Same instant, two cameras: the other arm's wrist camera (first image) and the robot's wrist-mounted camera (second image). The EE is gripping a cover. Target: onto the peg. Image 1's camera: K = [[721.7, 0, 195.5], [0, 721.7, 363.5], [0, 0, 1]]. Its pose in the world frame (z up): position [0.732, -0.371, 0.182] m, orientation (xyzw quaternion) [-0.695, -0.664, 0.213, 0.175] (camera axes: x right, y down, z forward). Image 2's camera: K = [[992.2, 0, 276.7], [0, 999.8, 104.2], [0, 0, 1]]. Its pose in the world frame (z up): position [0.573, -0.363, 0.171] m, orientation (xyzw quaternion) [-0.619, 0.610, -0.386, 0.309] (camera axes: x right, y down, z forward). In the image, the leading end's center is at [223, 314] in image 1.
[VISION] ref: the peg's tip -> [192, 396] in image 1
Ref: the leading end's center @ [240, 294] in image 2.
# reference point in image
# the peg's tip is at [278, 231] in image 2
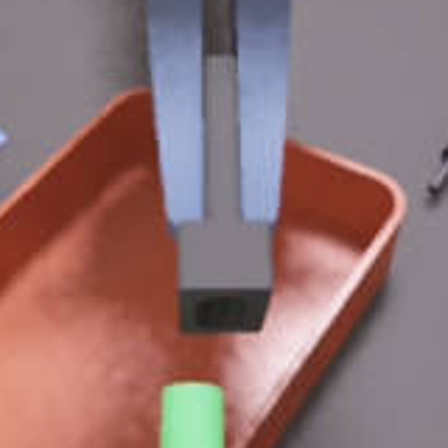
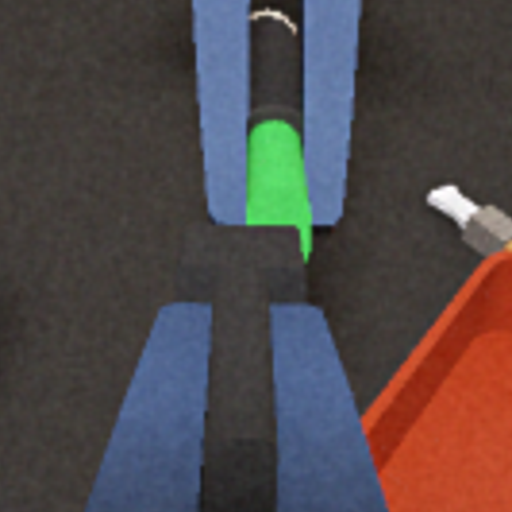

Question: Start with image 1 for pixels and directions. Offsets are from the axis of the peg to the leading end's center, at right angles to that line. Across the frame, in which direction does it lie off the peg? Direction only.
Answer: right
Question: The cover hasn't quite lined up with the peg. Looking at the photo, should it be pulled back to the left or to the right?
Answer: It should be pulled back to the left.
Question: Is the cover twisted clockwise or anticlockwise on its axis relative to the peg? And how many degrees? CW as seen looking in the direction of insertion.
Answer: 0°
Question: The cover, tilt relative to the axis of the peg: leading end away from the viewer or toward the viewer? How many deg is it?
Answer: 0°
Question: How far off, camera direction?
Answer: 2 mm too far from the camera.
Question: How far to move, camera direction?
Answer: 2 mm toward the camera.
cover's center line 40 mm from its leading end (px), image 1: [218, 101]
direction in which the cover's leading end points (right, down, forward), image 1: [0.01, 0.95, -0.30]
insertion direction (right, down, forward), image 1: [0.00, 0.95, -0.31]
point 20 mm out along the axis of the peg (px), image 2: [282, 303]
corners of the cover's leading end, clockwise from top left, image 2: [182, 222], [300, 223], [295, 363], [182, 362]
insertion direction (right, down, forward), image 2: [-0.03, -0.30, 0.95]
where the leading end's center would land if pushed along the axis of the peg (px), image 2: [241, 244]
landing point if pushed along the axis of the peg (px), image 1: [224, 400]
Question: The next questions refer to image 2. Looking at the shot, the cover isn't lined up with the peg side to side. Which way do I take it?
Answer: Right
